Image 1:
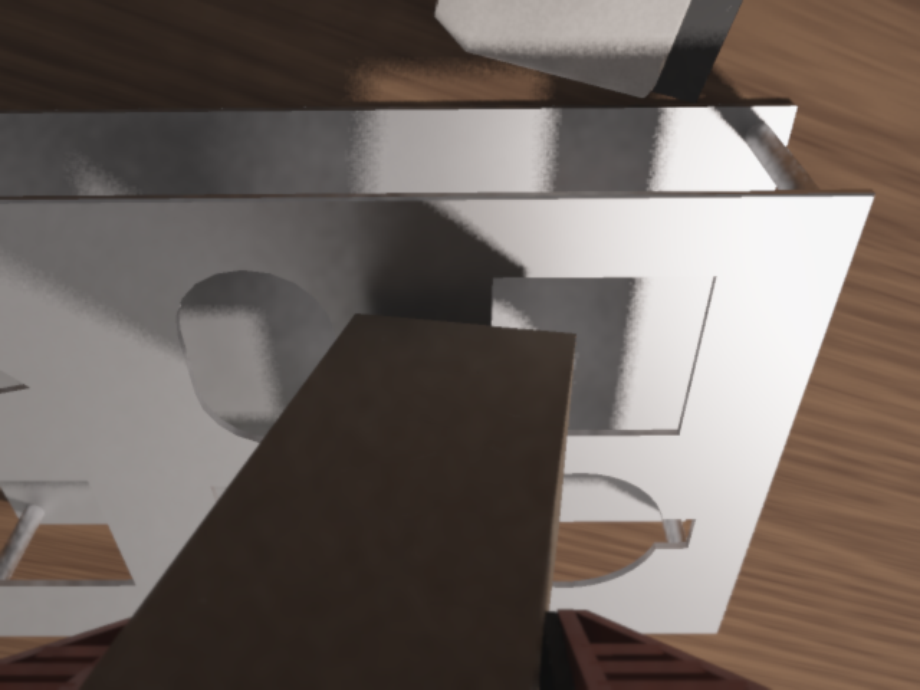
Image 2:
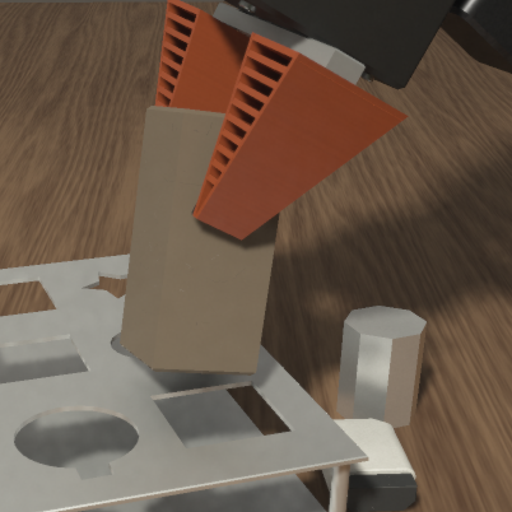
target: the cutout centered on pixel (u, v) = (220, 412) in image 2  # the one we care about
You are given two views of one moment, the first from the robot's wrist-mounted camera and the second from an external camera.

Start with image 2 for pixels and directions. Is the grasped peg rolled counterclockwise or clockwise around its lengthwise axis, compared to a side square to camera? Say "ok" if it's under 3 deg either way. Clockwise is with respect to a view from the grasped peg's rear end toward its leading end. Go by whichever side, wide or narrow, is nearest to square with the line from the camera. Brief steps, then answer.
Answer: Across its leading end, its midline runs from (138, 359) to (231, 363)
Square to the camera, that would run from (136, 354) to (234, 367)
So it's rolled about 22° counterclockwise
=> Counterclockwise
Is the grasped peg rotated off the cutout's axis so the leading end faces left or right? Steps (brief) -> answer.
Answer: Leading end at (185, 361)
50 mm back along its center line: (205, 205)
If it were straight, that would be at (187, 212)
The difference has a component of 18.0 px right
At about 3.26 px/mm, that's 18.0 / 3.26 = 5.5 mm
Its rear end leans asin(5.5 / 50) = 6° that way, so its leading end points left
=> Left
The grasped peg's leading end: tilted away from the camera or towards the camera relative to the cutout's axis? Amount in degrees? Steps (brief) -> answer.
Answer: If it were straight, the grasped peg would be seen about 64° from end-on
It's seen about 78° from end-on
Its rear end leans 78 - 64 = 14° away from the camera, so its leading end points towards the camera
=> Towards, 14 deg
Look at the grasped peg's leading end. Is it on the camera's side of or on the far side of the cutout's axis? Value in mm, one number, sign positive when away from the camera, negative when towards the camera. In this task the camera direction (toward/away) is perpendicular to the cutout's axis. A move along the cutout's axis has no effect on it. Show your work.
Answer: Image 2: leading end at (185, 361), cutout at (220, 412)
Image 1: leading end at (463, 413), cutout at (593, 363)
Let g be the gap along the axis, d the offset away from image 2's camera, and s the offset to the right in image 2
s ≈ -11.5 mm
In image 2 it looks 16.3 mm out along the axis: 0.88 g + 0.48 d + 0.01 s = 16.3
In image 1 it looks -22.5 mm across the axis (right is positive): -0.82 d + 0.58 s = -22.5
Solving: g = 8.1 mm, d = 19.3 mm
=> 19.3
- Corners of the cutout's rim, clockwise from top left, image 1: (492, 277), (717, 276), (679, 435), (489, 436)
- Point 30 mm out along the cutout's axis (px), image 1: (623, 500)
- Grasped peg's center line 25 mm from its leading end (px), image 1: (429, 511)
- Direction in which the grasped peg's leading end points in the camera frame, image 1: [0.19, -0.45, 0.87]
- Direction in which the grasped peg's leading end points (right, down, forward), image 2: [-0.11, 0.96, 0.26]
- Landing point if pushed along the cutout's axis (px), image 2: (185, 383)
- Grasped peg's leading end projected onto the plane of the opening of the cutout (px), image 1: (463, 381)
